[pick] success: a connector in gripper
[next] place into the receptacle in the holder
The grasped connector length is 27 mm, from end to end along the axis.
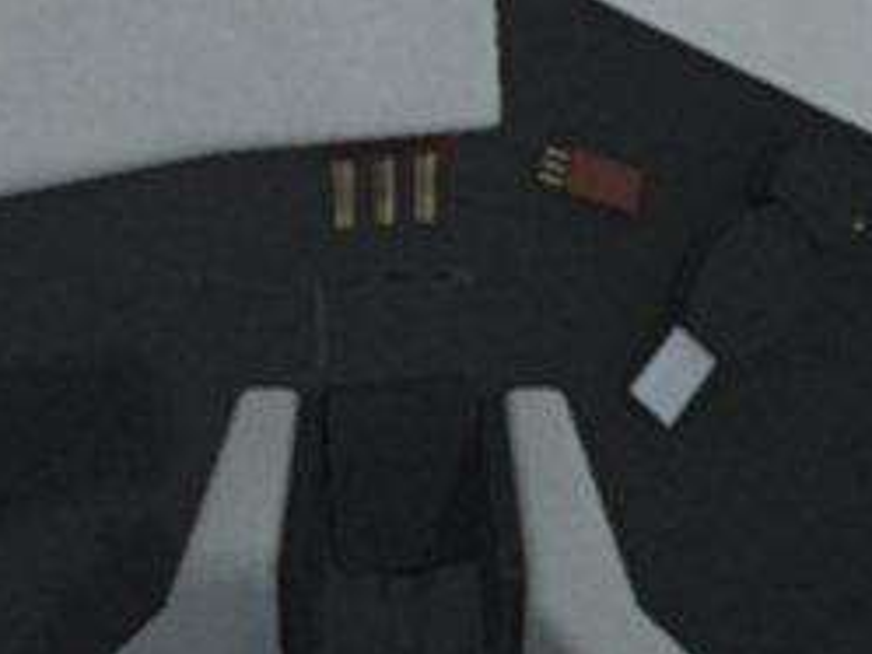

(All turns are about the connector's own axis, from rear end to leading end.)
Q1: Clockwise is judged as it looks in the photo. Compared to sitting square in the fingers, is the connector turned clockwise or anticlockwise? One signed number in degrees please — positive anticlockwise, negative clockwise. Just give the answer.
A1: -22
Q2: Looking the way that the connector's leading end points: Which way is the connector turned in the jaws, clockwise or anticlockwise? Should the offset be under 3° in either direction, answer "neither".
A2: clockwise
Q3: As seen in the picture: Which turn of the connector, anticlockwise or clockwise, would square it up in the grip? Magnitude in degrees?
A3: 22° anticlockwise
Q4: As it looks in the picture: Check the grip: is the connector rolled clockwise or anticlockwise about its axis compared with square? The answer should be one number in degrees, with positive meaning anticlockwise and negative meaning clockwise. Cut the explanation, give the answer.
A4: -22
